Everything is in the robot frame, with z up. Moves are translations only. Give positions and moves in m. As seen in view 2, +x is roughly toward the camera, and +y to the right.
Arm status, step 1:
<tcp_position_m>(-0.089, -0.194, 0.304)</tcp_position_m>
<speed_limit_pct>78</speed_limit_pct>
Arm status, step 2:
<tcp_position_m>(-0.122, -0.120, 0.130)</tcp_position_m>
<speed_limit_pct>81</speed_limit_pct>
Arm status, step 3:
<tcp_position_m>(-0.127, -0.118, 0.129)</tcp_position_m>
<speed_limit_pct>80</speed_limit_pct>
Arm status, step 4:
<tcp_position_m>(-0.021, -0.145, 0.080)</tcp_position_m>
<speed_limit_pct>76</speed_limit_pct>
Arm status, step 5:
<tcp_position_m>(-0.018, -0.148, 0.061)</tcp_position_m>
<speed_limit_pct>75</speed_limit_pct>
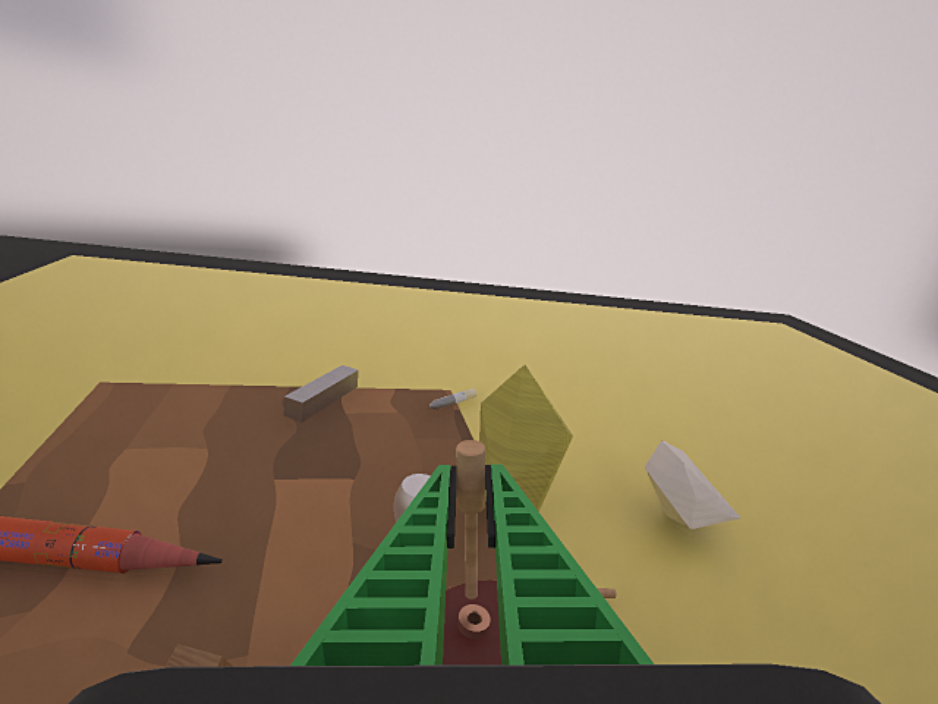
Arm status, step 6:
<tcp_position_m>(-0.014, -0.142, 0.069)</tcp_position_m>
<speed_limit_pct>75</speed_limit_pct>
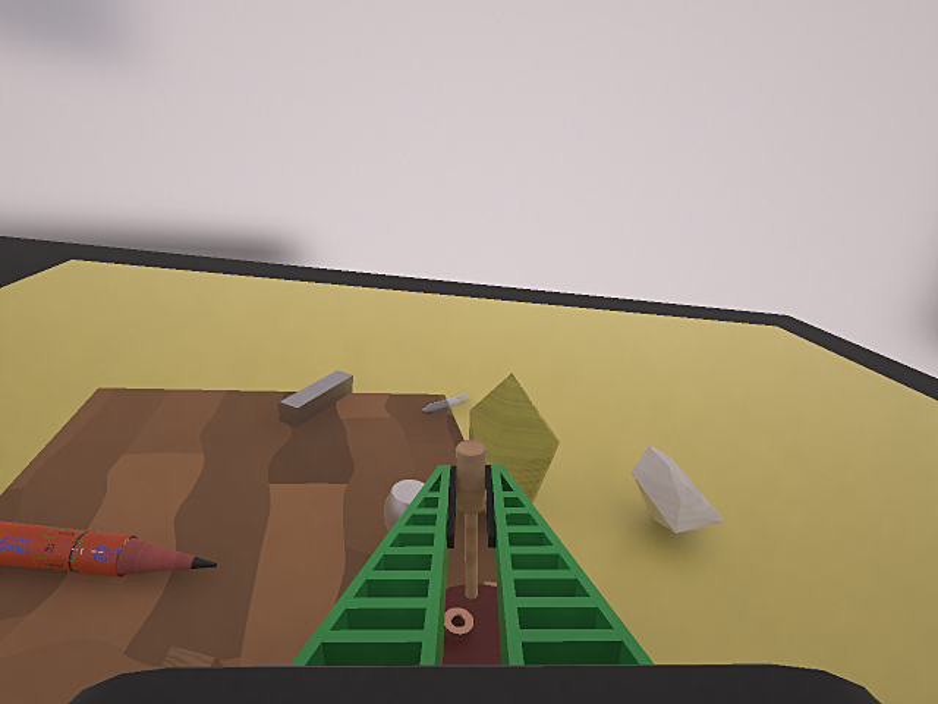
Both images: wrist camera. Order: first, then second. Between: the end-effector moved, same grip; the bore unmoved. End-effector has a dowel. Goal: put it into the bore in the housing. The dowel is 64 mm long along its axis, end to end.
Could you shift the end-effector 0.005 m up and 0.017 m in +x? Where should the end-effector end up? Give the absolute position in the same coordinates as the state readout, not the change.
(0.003, -0.142, 0.074)
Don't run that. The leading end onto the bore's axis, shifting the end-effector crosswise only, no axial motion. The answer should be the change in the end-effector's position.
(-0.001, -0.003, 0.000)
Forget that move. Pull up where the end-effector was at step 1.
(-0.089, -0.194, 0.304)
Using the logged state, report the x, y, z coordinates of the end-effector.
(-0.014, -0.142, 0.069)
